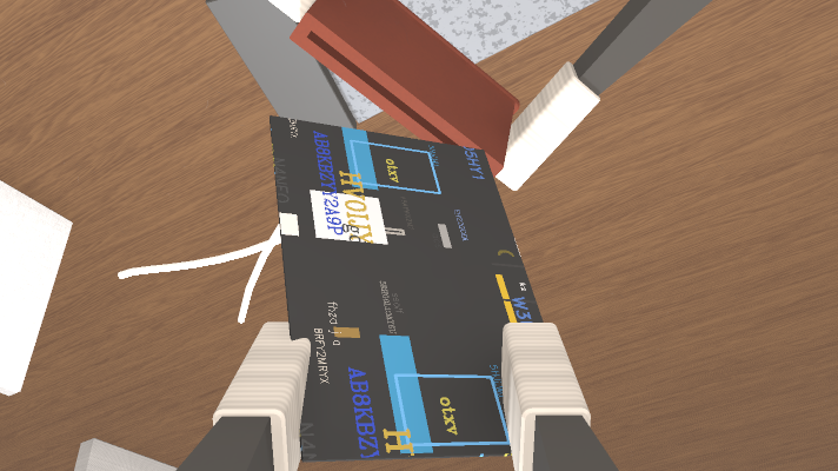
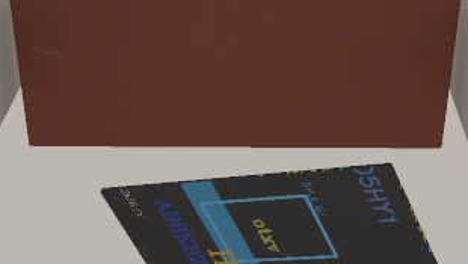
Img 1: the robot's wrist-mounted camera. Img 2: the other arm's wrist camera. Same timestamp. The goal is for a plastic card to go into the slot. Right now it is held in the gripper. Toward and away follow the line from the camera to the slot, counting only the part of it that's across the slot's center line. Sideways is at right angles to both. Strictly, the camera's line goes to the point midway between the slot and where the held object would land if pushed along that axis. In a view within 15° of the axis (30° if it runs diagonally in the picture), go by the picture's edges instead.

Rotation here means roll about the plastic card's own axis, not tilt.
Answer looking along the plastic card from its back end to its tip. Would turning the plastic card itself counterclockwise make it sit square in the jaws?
Yes
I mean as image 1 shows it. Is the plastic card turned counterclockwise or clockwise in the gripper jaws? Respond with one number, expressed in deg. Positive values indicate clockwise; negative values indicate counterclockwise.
20
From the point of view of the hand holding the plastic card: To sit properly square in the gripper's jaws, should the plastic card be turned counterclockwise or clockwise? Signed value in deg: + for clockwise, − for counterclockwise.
-20
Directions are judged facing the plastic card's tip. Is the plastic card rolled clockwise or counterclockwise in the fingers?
Counterclockwise
